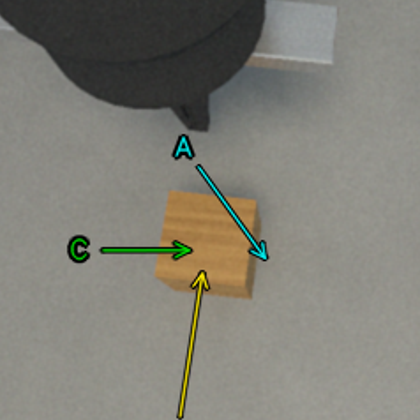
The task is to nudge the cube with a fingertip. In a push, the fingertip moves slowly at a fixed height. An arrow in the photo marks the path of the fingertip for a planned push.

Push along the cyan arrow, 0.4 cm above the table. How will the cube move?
It slides, and turns clockwise by about 35° (seen from above).

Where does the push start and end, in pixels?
From (198, 166) to (265, 258)
